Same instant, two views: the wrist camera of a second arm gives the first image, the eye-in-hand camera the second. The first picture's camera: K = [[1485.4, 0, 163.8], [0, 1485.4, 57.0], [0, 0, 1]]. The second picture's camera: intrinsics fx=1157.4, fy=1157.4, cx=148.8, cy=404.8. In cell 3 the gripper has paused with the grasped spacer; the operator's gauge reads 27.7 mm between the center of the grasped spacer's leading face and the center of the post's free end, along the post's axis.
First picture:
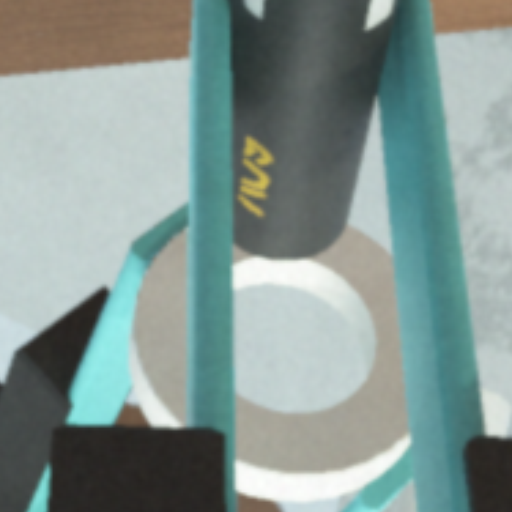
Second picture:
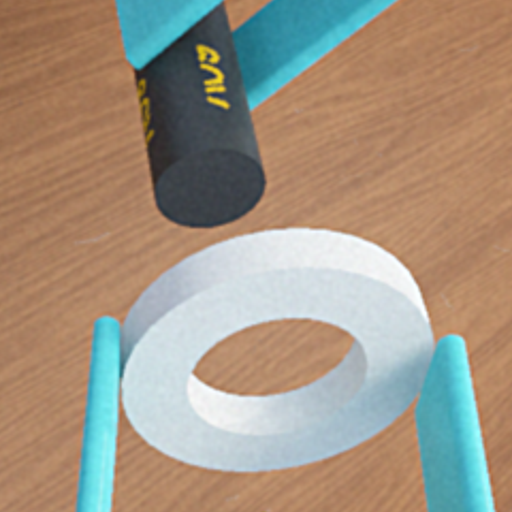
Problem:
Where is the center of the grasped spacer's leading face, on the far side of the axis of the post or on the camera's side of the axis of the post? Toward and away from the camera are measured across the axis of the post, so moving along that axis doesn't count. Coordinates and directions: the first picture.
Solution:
camera's side

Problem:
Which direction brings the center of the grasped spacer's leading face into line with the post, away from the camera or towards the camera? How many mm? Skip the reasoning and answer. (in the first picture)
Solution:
1.8 mm away

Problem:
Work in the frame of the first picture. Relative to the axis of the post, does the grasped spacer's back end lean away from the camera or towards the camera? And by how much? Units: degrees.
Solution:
4 degrees towards

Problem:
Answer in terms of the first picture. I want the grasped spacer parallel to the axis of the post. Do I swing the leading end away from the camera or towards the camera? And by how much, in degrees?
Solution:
4 degrees towards

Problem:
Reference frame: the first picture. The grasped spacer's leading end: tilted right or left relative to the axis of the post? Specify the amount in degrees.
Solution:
4 degrees right

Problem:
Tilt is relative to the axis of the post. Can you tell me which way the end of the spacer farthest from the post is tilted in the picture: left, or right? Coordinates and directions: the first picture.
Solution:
Left
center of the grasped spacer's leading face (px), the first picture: (287, 331)
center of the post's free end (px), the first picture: (280, 201)
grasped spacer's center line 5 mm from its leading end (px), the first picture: (280, 350)
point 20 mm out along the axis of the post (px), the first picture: (266, 284)
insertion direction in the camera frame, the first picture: [0.03, -0.62, -0.78]
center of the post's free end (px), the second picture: (210, 190)
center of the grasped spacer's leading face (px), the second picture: (269, 341)
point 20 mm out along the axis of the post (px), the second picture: (231, 296)
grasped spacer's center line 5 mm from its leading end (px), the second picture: (275, 369)
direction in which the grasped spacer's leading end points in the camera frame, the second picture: [-0.10, -0.78, 0.62]
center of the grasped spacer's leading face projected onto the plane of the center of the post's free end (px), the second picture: (237, 191)
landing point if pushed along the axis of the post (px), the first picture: (308, 219)

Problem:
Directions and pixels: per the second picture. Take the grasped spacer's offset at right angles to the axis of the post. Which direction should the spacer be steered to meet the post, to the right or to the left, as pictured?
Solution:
It should be steered to the left.

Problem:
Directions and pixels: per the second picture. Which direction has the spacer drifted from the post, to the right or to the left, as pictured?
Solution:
It has drifted to the right.

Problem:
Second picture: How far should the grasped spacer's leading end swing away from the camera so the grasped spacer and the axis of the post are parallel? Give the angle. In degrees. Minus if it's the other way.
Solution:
-6

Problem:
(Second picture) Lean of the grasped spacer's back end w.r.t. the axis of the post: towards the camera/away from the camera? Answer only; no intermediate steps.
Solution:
towards
